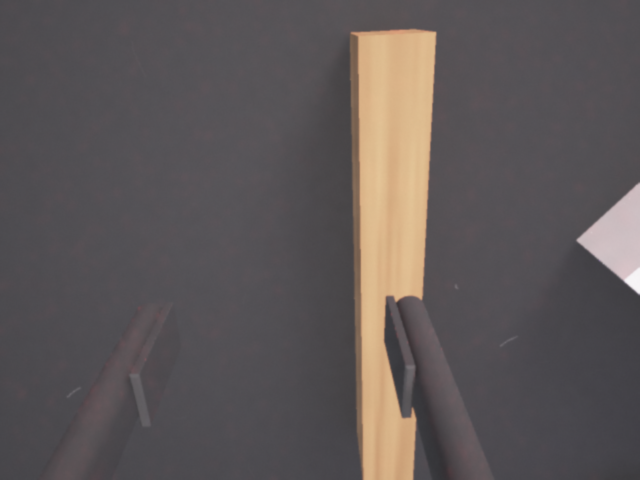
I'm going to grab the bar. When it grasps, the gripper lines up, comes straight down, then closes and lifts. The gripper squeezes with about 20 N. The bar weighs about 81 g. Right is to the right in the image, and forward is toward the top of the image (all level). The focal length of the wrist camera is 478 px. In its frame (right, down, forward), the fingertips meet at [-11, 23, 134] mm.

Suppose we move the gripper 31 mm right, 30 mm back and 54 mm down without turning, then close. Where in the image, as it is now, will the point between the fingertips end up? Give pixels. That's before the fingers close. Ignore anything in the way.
[365, 304]

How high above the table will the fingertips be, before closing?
15 mm

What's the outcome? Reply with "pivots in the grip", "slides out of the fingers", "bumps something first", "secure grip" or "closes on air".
secure grip
